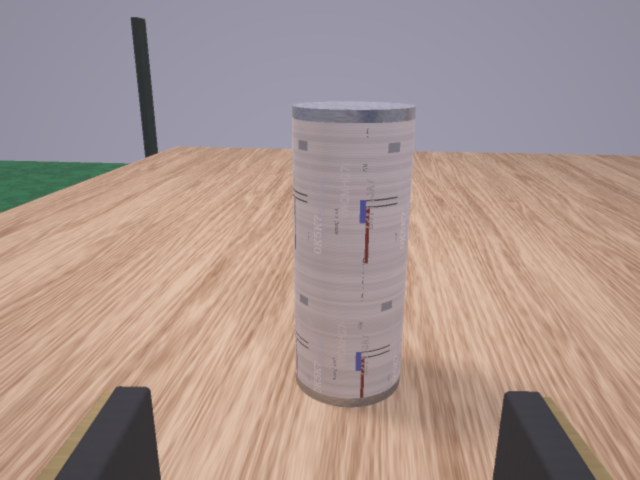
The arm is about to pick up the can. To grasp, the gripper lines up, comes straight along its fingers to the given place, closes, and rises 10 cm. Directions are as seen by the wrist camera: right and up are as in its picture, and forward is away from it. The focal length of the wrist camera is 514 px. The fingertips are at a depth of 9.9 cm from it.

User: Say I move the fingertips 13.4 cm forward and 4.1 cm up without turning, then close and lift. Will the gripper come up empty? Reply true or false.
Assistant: true

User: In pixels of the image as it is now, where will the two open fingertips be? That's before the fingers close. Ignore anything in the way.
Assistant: (250, 234) and (393, 235)

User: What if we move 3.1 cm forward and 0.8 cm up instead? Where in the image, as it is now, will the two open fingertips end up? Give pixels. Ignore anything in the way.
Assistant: (195, 362) and (454, 365)
